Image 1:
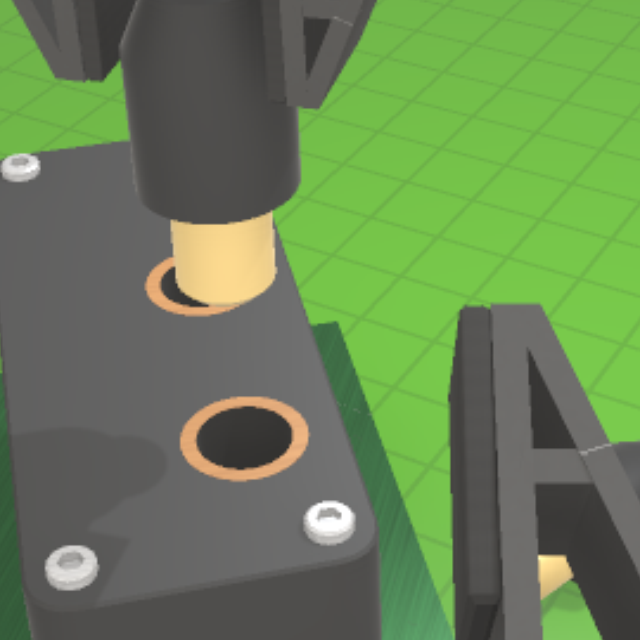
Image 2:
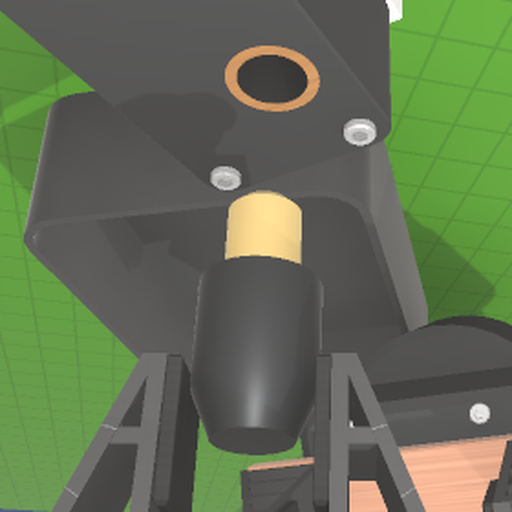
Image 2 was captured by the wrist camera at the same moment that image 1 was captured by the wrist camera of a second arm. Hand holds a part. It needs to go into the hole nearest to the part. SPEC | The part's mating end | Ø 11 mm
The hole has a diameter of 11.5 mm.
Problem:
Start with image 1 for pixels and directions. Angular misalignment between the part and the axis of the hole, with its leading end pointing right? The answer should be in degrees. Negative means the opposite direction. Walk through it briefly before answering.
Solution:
Leading end at x=226, y=286
30 mm back along its center line: x=207, y=45
If it were straight, that would be at x=207, y=45
The difference has a component of 0.0 px right
At about 9.96 px/mm, that's 0.0 / 9.96 = 0.0 mm
Its tail end leans asin(0.0 / 30) = 0° that way
Answer: 0
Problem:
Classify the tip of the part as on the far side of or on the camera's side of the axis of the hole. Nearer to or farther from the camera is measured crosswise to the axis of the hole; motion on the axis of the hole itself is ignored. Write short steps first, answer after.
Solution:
Image 1: leading end at x=226, y=286, hole at x=244, y=437
Image 2: leading end at x=266, y=205, hole at x=272, y=79
Let g be the gap along the axis, d the offset away from image 1's camera, and s the offset to the right in image 1
s ≈ -0.6 mm
In image 1 it looks 16.7 mm out along the axis: 0.76 g + 0.65 d = 16.7
In image 2 it looks 18.3 mm out along the axis: 0.75 g - 0.58 d - 0.32 s = 18.3
Solving: g = 23.1 mm, d = -1.3 mm
Answer: Camera's side
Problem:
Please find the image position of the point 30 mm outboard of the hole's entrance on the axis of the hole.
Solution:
x=228, y=227
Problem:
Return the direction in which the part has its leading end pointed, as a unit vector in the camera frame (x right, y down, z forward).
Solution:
[0.03, 0.83, 0.56]
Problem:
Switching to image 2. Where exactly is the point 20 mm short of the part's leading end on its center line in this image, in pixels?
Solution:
x=259, y=324
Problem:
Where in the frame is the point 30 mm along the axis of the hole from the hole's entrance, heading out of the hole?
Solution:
x=263, y=238
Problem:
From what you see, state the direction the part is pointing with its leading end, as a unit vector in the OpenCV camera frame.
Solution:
[0.00, -0.89, 0.45]
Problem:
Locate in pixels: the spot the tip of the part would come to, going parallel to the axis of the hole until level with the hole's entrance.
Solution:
x=272, y=86
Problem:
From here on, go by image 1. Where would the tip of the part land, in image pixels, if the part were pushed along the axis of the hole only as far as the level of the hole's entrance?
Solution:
x=239, y=446
